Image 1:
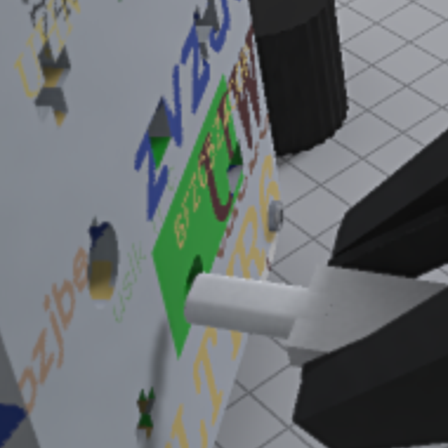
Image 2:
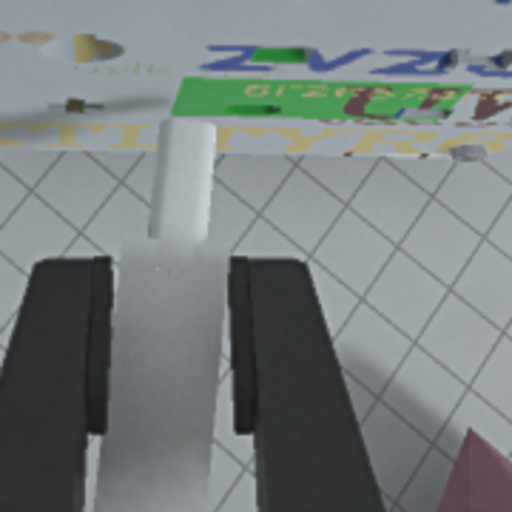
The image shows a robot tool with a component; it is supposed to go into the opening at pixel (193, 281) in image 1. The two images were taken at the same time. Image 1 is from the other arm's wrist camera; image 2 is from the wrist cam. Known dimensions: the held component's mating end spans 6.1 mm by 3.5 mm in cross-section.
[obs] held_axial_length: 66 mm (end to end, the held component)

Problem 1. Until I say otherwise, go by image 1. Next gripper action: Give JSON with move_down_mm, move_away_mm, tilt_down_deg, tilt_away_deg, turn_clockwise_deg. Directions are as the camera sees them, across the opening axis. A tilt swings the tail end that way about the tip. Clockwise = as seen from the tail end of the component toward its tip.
{"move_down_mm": -1.7, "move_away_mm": 9.2, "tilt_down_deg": -4, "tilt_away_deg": 4, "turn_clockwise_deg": 4}
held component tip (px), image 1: (194, 297)
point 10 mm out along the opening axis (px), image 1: (279, 287)
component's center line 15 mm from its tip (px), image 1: (328, 318)
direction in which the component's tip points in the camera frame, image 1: [-0.92, -0.11, 0.37]
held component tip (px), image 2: (188, 124)
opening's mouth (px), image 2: (251, 109)
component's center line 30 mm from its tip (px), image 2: (157, 430)
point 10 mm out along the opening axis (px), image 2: (253, 201)
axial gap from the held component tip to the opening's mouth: 3 mm
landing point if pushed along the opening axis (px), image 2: (188, 95)
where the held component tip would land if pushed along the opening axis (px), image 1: (167, 295)

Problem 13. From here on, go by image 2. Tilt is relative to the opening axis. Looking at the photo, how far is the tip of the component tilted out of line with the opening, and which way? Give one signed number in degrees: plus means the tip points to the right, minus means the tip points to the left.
6°

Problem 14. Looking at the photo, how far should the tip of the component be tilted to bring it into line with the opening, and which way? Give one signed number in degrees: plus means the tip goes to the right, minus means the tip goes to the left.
-6°
